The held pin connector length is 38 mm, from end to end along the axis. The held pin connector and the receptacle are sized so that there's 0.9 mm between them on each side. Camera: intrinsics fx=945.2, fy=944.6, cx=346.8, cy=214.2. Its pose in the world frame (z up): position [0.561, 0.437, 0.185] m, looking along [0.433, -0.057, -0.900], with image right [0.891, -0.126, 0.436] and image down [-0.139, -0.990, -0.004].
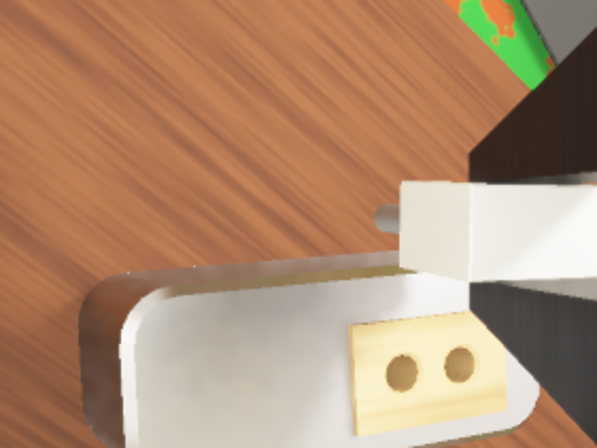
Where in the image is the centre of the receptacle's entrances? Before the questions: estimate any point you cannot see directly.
(433, 370)

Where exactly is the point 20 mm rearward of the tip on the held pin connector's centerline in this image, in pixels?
(478, 224)

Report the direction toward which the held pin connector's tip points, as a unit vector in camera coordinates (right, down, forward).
[-0.40, -0.05, 0.91]

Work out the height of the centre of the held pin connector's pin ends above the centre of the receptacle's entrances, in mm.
2

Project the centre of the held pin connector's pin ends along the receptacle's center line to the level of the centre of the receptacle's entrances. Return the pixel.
(410, 217)

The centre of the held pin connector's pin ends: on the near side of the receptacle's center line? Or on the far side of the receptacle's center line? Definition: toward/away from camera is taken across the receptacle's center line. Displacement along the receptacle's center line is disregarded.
Near side

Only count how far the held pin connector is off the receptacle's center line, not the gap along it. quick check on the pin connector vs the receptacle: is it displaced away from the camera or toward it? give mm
toward the camera, 9 mm

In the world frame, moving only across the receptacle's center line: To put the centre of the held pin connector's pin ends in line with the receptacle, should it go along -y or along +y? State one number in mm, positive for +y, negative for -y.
-28

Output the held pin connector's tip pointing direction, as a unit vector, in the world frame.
[0.04, 0.05, -1.00]

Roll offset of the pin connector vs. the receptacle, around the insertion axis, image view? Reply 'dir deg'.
cw 3.1

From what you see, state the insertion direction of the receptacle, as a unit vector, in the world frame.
[0.00, 0.00, -1.00]

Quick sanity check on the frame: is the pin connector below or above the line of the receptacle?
Above
